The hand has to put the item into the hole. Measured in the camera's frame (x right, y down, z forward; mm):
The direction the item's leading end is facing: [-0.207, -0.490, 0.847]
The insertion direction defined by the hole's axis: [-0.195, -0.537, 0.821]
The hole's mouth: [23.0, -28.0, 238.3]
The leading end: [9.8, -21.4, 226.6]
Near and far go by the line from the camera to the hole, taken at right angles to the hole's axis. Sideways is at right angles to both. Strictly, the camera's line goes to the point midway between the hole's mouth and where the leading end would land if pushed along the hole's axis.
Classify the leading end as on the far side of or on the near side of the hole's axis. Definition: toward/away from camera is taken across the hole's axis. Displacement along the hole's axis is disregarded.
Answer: Near side
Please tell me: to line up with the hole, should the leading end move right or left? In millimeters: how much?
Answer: Right, 13.3 mm
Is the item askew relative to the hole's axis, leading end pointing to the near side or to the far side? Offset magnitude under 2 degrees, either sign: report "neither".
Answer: Far side
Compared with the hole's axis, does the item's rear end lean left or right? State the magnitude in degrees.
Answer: Right, 2 degrees
